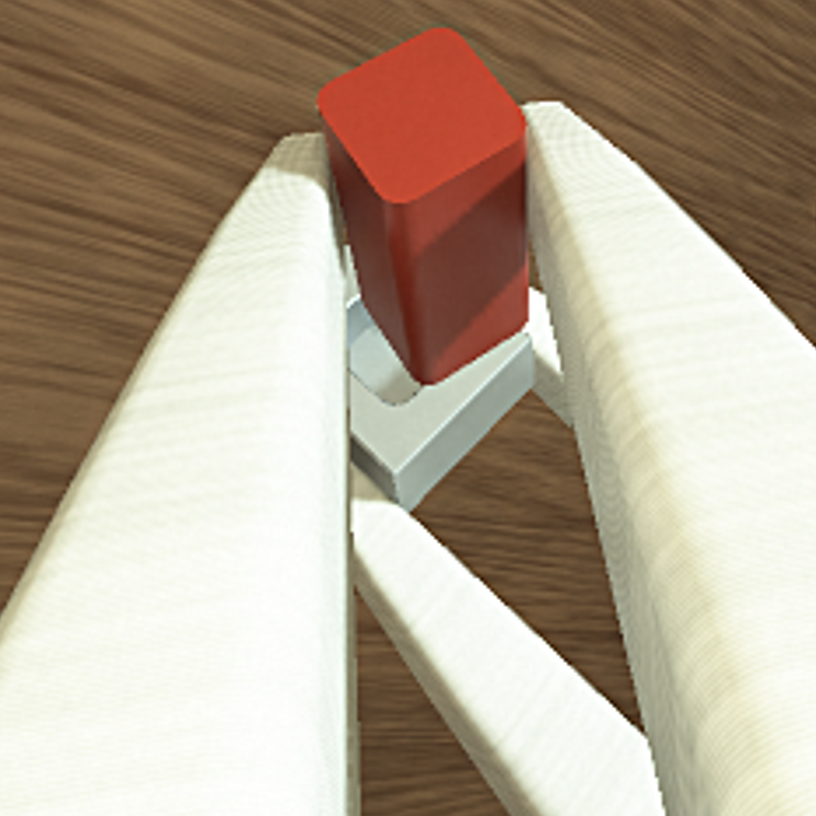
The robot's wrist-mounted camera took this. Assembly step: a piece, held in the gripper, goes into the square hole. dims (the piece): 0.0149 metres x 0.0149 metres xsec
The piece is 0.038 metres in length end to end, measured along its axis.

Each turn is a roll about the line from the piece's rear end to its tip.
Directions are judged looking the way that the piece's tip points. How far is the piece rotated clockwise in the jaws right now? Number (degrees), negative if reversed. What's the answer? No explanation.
-25
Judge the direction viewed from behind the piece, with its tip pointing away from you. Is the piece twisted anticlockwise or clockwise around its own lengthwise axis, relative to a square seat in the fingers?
Anticlockwise
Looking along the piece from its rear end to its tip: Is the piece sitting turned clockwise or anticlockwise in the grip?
Anticlockwise
